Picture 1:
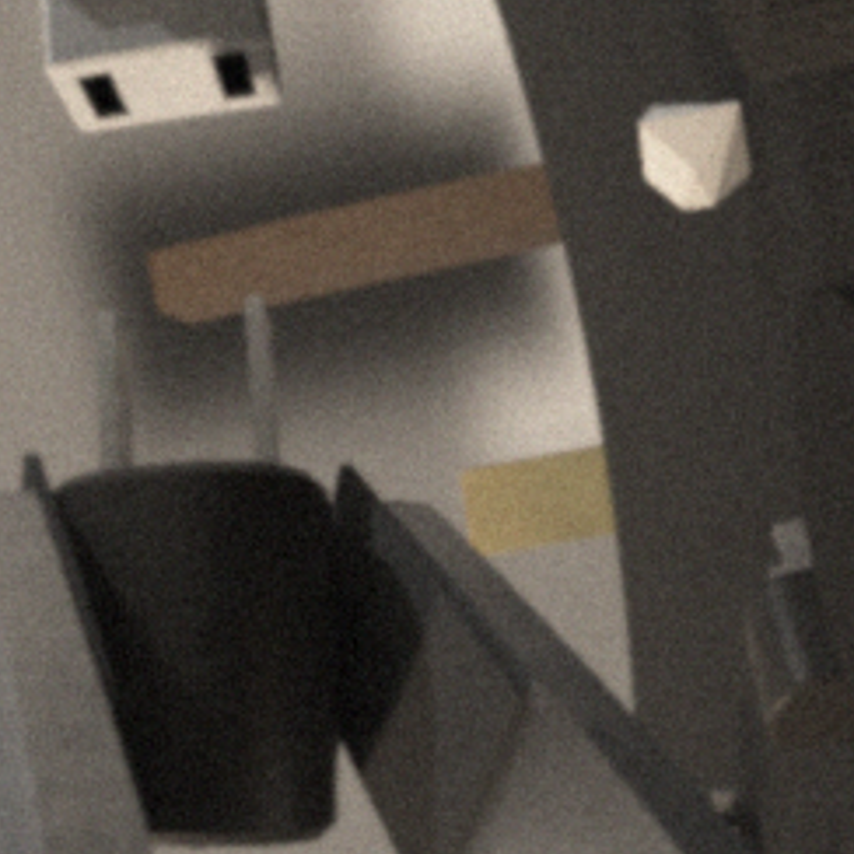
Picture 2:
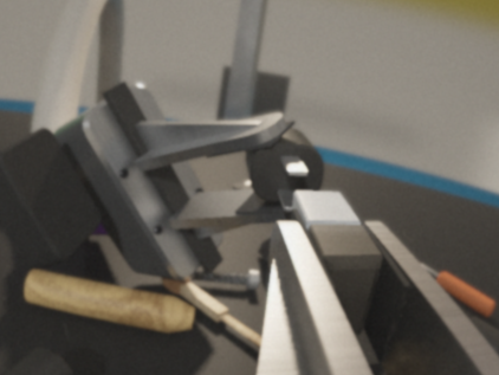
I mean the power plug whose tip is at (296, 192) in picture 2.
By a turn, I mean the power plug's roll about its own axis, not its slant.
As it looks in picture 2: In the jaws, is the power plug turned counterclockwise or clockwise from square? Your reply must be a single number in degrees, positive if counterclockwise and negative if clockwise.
-27
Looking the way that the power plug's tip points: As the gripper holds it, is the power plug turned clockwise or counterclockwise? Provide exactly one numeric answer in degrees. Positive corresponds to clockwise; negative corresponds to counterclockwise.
-27
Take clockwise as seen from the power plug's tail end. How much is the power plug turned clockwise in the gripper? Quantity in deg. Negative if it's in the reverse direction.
-27
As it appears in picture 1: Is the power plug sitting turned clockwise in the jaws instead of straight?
no
